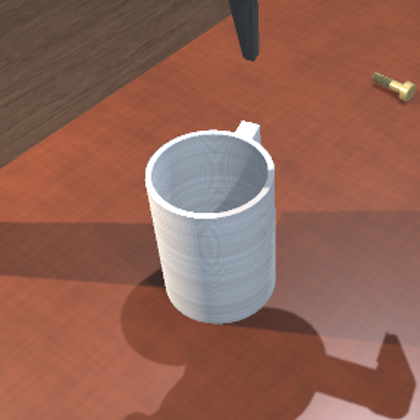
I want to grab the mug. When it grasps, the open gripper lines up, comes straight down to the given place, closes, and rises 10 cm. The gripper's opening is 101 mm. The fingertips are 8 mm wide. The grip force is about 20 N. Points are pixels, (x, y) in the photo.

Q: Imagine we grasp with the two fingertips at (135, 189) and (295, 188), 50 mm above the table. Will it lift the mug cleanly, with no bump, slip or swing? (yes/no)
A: yes
